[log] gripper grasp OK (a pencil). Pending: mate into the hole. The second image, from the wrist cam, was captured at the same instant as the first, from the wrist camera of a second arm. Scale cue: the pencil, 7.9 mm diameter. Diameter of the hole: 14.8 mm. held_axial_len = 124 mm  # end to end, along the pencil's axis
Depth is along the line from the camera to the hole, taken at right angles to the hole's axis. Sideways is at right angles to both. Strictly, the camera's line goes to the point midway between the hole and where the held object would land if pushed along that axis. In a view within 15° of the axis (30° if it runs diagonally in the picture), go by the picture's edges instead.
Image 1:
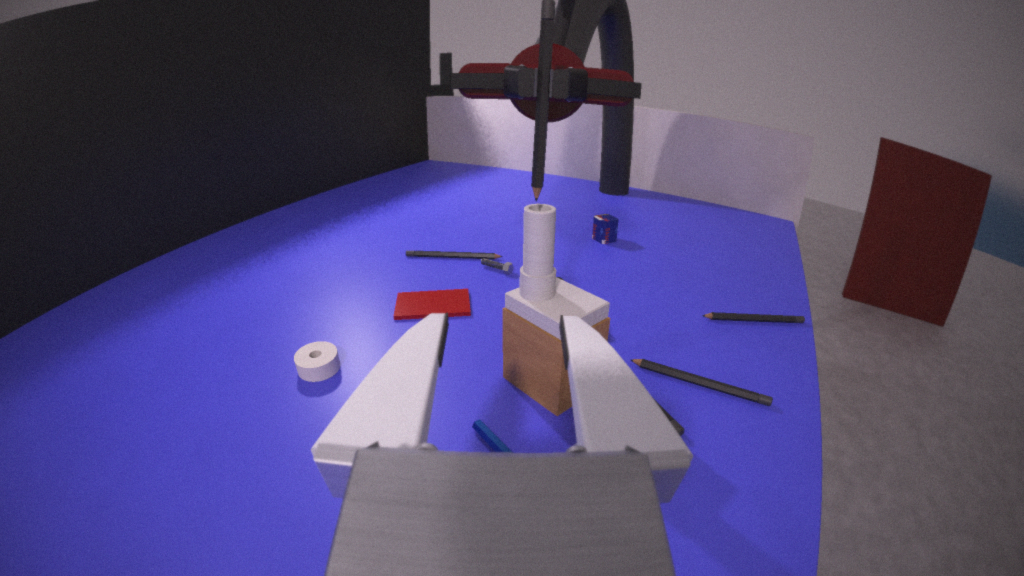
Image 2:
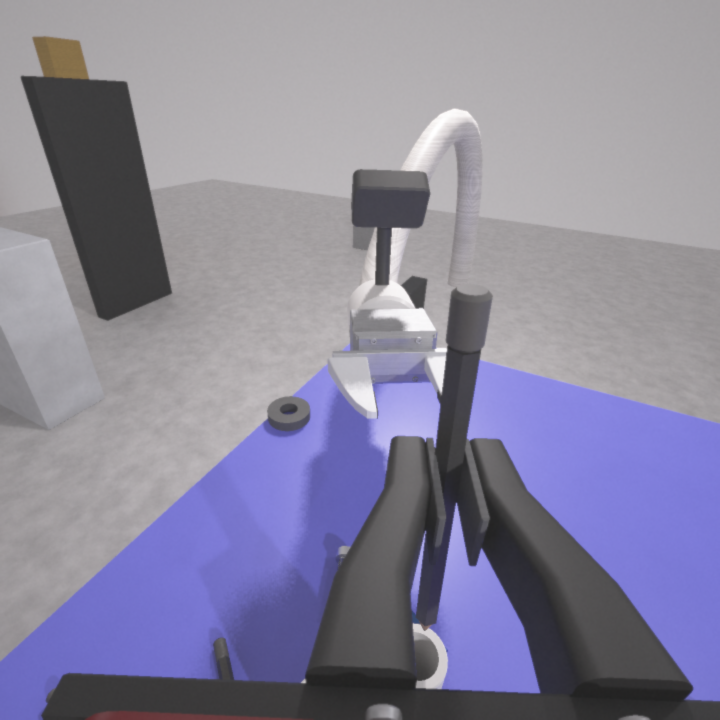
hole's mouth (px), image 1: [540, 208]
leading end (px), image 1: [536, 201]
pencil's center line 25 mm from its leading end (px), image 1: [538, 162]
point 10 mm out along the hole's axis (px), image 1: [540, 193]
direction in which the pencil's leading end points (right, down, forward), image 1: [-0.05, 0.88, 0.47]
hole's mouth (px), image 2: [417, 655]
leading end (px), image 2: [424, 629]
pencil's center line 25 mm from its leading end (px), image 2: [430, 588]
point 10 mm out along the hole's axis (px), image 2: [420, 640]
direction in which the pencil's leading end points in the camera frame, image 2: [0.01, 0.86, 0.52]
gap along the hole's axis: 6.1 mm
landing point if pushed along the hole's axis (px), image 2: [422, 638]
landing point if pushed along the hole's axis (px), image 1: [536, 210]
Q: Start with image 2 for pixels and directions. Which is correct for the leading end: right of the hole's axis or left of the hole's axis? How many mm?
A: 0.6 mm right
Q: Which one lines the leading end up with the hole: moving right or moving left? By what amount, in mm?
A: 0.6 mm left
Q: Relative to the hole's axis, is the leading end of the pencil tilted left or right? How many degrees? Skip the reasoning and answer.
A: 2 degrees right
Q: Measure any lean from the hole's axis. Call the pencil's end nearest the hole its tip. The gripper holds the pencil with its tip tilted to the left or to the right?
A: The tip is tilted to the right.
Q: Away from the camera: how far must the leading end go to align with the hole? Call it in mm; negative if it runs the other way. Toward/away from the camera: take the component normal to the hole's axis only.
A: -5.8
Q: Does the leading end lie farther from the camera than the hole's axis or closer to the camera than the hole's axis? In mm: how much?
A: 5.8 mm farther
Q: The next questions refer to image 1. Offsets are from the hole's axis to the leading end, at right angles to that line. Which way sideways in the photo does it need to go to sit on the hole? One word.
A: right
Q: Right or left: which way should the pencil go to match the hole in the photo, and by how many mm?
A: Right, 2.5 mm
